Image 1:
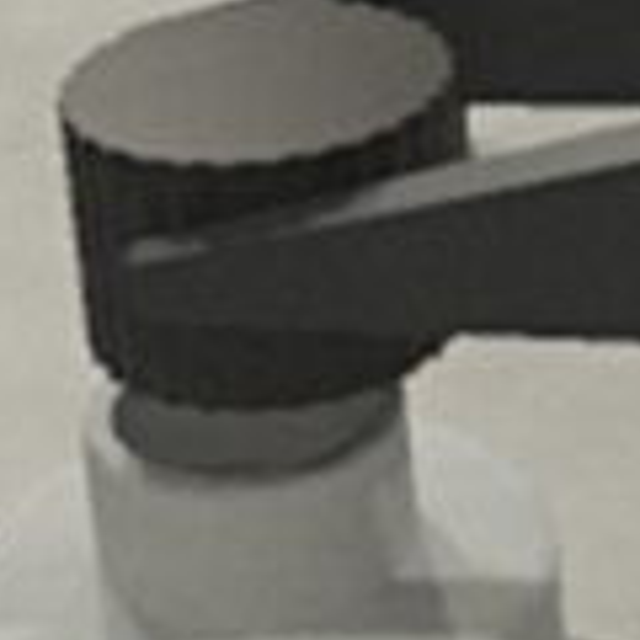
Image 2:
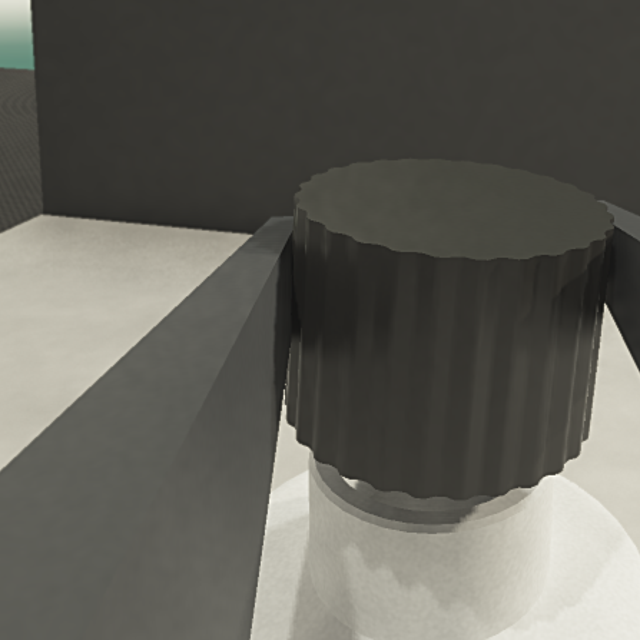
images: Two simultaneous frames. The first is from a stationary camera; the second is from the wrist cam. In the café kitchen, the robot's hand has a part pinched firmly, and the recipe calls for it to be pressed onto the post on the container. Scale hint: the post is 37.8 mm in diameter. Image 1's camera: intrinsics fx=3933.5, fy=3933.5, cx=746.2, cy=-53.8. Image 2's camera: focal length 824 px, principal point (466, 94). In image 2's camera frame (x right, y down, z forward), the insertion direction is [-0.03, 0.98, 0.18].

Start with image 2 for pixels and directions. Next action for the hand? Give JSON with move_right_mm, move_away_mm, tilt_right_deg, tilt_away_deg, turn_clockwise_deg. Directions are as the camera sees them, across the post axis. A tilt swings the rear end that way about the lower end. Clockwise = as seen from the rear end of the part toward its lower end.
{"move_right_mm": -0.7, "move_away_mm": 5.2, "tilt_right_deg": -3, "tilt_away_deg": 0, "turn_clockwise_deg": 0}
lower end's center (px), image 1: (279, 319)
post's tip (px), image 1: (243, 402)
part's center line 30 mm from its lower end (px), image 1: (255, 81)
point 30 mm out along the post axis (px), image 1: (217, 174)
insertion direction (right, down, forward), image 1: [0.04, 0.90, 0.43]
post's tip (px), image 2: (433, 443)
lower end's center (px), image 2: (438, 400)
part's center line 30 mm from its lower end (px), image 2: (455, 203)
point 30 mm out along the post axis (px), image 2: (437, 259)
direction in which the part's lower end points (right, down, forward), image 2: [-0.08, 0.98, 0.17]
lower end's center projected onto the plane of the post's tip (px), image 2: (436, 464)
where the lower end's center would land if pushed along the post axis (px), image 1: (288, 396)
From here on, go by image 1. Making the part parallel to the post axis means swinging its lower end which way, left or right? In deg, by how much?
0°
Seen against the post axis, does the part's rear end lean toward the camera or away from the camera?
away
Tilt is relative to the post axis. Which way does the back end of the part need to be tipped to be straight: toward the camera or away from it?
The back end needs to be tipped toward the camera.
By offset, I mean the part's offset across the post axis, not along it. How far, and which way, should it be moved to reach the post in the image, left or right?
5.2 mm left
